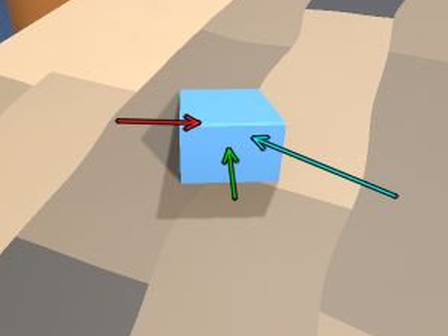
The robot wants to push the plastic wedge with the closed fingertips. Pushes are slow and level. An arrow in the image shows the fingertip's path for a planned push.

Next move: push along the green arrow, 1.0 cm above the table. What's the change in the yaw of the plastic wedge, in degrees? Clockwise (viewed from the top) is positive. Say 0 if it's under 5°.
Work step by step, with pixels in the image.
The push goes from [235, 198] to [228, 149].
In the image, it goes mostly up.
The center of mass is at [226, 127].
The push's line passes through the center of mass.
Pushing up, through the center of mass, slides it with almost no turn.
Answer: 0
